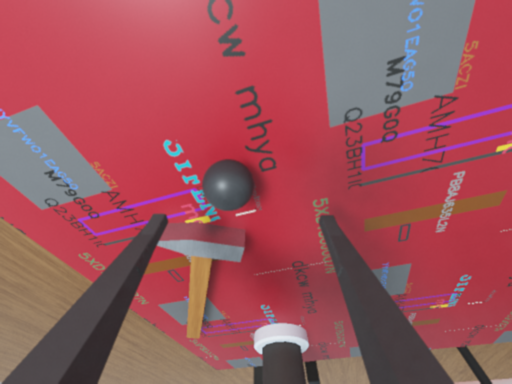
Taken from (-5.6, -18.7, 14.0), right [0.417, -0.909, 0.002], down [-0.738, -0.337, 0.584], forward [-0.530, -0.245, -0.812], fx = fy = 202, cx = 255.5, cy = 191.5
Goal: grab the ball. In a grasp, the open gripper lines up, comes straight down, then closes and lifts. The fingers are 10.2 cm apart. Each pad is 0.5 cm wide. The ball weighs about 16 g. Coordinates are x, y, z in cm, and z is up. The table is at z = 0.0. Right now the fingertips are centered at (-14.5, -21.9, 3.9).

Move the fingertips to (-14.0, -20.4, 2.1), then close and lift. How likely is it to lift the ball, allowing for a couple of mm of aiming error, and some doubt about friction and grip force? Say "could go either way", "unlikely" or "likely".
likely

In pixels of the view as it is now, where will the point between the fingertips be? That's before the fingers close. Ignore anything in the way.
(228, 189)
